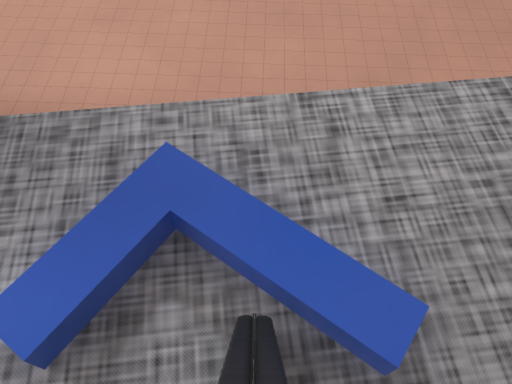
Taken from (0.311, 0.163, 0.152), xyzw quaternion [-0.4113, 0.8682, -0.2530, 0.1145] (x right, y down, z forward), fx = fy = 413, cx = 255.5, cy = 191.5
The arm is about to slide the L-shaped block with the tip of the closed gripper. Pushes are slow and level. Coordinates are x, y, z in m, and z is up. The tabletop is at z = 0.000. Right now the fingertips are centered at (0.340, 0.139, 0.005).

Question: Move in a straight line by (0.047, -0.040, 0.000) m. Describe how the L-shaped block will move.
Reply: It slides, and turns counterclockwise by about 40° (seen from above).

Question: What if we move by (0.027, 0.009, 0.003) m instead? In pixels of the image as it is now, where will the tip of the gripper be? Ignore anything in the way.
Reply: (188, 280)

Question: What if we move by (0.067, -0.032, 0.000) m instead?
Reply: (213, 159)
